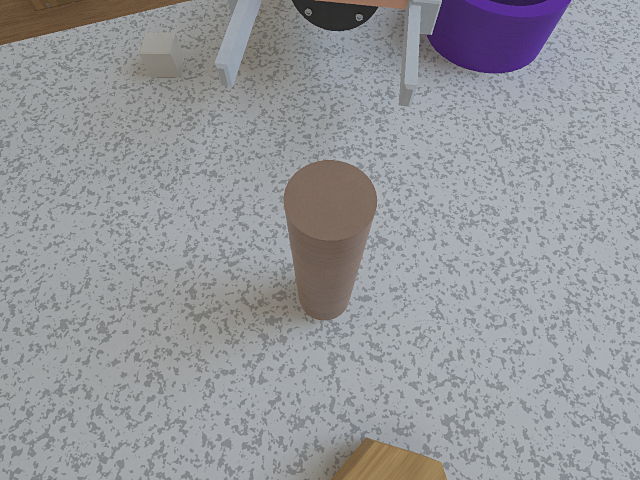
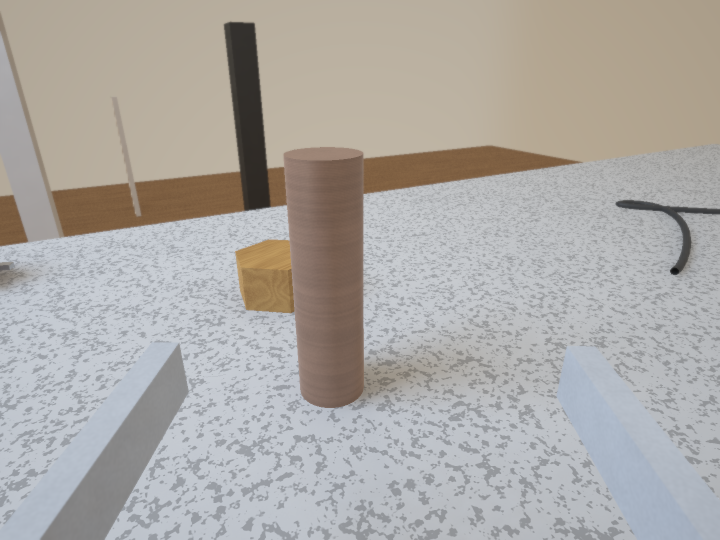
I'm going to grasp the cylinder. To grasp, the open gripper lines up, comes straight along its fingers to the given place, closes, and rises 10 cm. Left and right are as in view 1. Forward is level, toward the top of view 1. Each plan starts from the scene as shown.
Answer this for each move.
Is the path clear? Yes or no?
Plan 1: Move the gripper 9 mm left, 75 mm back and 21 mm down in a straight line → Yes
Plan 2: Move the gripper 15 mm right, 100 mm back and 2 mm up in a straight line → Yes
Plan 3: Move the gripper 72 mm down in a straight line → No
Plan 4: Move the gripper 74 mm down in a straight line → No
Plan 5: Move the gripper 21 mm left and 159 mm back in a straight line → No
